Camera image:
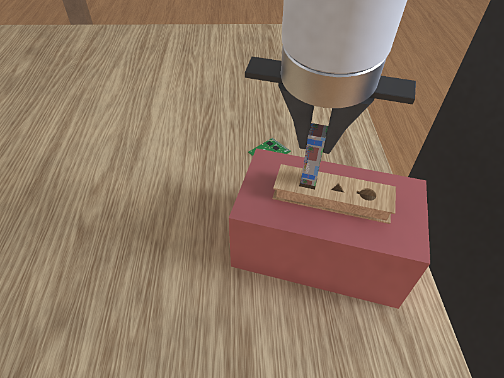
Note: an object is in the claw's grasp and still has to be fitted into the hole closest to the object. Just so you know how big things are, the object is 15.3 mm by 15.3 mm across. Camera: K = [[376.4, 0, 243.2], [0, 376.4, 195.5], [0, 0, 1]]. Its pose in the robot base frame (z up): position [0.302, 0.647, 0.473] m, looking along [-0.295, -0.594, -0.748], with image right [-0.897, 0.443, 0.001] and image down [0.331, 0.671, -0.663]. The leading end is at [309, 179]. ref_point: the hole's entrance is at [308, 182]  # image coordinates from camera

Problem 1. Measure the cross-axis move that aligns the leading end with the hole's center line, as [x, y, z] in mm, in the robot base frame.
[2.7, 2.6, 0.0]

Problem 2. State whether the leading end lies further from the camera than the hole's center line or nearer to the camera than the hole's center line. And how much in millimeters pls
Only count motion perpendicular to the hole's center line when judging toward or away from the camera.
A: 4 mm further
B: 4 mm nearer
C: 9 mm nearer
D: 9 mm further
A

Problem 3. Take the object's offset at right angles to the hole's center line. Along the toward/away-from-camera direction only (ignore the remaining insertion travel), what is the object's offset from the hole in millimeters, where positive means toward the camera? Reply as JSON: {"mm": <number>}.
{"mm": -4}

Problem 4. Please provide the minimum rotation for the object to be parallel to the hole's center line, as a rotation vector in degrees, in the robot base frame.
[6, -5, 0]

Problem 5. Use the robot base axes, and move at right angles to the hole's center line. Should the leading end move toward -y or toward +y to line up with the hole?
+y

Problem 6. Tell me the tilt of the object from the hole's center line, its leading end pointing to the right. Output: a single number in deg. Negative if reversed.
0

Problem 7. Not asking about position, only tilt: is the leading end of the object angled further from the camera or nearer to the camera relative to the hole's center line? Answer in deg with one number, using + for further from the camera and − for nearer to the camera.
7
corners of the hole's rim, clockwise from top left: [301, 175], [317, 178], [314, 189], [298, 186]
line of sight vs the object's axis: 38°
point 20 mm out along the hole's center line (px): [310, 168]
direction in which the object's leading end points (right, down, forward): [0.03, 0.56, 0.83]
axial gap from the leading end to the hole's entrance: 1 mm
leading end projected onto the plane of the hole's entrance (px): [308, 179]
